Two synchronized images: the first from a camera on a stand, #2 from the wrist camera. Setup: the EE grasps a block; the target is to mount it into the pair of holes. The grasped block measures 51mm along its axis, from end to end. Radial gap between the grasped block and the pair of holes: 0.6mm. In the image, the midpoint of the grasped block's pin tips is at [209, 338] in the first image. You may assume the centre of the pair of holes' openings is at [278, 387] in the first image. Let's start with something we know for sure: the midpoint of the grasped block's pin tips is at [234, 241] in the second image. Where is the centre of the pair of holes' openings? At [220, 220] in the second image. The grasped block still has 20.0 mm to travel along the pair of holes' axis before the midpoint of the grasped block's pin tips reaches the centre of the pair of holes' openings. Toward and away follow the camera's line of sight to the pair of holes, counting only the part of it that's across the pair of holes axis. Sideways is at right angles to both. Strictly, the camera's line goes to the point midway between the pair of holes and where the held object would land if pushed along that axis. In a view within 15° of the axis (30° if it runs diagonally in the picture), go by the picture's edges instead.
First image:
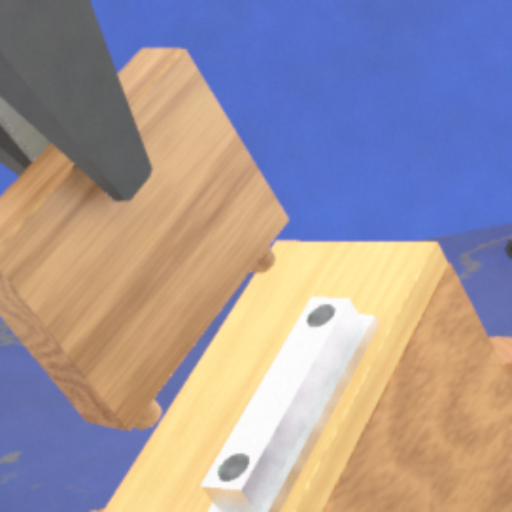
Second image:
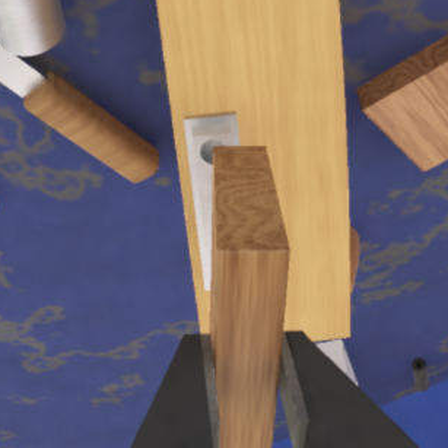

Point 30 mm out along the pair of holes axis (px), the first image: [211, 284]
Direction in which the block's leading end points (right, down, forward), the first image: [0.31, 0.77, 0.56]
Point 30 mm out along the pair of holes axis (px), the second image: [223, 283]
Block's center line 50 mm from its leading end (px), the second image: [245, 379]
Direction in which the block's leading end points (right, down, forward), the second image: [0.04, -0.29, 0.96]
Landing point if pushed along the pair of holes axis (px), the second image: [231, 202]
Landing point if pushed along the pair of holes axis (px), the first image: [254, 405]
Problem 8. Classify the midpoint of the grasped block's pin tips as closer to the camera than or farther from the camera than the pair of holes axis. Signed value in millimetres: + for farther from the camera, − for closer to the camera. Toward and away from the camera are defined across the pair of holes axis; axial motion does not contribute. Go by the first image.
0
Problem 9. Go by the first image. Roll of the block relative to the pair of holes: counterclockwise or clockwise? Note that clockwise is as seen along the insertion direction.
Clockwise
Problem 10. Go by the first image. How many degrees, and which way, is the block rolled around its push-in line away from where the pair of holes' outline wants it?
7° clockwise.
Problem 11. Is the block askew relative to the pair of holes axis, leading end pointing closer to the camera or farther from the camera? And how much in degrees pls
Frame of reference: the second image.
Farther, 1°
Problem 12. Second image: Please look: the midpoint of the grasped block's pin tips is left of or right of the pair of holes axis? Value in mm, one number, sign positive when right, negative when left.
3
